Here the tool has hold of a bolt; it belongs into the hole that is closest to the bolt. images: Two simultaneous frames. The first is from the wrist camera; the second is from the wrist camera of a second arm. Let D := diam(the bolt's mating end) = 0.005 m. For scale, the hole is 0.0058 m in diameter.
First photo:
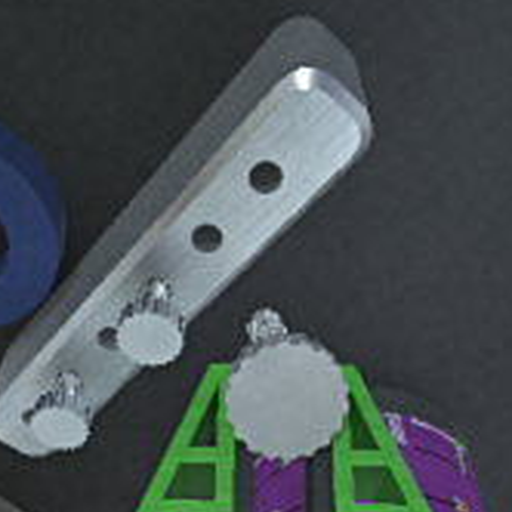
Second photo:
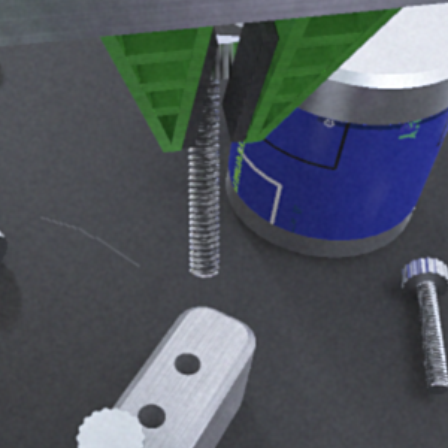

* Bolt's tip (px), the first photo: [265, 326]
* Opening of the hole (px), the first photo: [265, 177]
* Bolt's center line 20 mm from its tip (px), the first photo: [274, 359]
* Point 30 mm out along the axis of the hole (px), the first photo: [269, 280]
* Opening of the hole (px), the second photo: [187, 364]
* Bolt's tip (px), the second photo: [204, 272]
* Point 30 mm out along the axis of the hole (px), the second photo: [198, 270]
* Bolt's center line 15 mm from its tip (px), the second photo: [204, 187]
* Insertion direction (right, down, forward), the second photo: [-0.01, 0.60, 0.80]
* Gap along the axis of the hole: 35 mm
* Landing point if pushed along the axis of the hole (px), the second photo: [190, 381]
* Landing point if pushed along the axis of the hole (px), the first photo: [262, 203]
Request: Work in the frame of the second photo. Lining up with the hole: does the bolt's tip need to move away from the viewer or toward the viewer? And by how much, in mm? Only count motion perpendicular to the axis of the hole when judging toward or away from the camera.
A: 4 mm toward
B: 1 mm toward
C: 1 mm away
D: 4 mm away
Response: D
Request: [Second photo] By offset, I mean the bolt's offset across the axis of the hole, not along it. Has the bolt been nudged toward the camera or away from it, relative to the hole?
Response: Toward it
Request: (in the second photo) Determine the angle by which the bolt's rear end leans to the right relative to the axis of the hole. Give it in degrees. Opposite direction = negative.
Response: -7
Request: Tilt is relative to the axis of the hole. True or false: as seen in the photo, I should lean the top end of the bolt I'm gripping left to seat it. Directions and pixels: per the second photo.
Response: False
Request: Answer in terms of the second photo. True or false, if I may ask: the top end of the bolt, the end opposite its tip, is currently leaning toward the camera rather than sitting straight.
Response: False
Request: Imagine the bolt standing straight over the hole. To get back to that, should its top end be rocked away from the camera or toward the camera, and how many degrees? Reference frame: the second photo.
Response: Toward the camera, 25 degrees.
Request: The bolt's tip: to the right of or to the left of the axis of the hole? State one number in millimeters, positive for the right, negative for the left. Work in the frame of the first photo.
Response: -1
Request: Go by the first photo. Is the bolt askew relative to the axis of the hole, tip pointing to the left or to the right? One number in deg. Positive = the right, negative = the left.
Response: -3
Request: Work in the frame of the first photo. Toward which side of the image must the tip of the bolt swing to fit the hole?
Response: Right
